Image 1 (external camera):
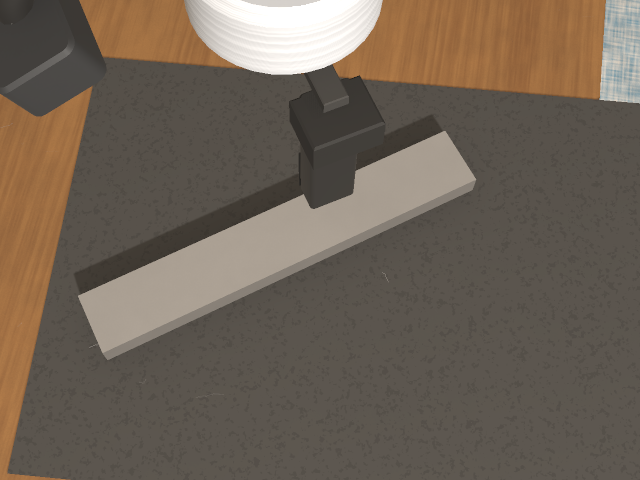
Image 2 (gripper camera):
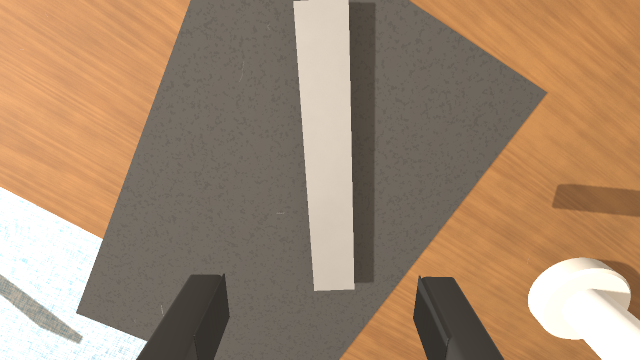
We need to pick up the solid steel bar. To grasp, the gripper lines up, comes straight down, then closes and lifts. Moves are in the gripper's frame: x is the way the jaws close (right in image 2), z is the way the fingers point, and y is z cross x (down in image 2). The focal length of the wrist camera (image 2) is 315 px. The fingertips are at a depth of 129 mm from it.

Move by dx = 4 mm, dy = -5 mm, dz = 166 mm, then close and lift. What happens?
It's held firmly, and lifts cleanly.
